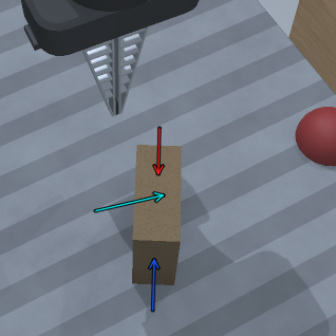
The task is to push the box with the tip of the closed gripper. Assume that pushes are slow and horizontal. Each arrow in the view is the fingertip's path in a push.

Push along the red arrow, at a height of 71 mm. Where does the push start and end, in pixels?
From (159, 127) to (158, 173)

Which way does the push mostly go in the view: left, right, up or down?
down

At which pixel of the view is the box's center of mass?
(156, 216)

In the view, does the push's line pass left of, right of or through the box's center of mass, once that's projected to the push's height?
Through it

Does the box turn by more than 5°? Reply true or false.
false
